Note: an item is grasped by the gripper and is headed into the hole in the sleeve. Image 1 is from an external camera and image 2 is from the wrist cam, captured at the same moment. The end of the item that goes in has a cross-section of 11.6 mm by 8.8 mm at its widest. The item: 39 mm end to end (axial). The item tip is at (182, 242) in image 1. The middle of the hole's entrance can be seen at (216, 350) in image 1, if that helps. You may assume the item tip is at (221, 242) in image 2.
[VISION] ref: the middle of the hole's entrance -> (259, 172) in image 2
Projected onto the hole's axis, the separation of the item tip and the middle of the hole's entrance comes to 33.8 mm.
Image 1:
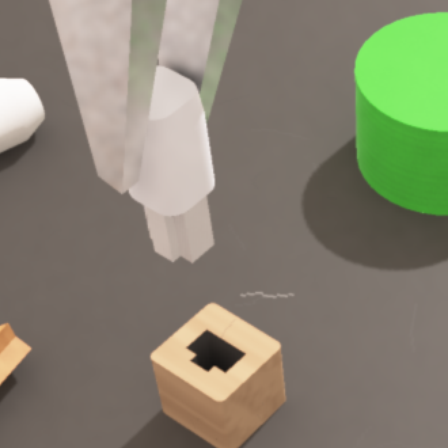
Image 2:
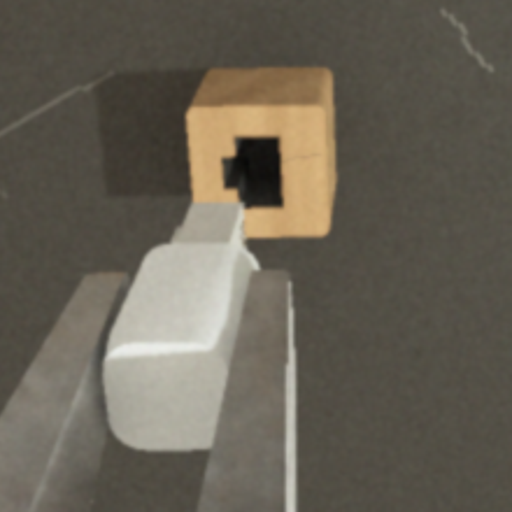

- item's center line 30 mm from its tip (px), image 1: (161, 129)
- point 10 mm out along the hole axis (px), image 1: (211, 321)
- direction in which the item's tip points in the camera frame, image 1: [-0.03, 0.60, 0.80]
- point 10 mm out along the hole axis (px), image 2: (252, 197)
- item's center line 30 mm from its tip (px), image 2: (182, 355)
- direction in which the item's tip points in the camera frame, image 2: [0.04, -0.39, 0.92]
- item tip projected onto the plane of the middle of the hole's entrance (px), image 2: (249, 152)
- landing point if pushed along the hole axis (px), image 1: (201, 347)

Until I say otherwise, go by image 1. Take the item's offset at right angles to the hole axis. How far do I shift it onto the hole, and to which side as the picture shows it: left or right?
3 mm to the right

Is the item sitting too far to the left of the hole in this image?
Yes

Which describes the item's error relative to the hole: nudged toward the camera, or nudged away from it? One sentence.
It's nudged away from the camera.

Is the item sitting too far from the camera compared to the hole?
Yes

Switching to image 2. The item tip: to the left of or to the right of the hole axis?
left

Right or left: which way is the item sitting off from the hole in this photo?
left
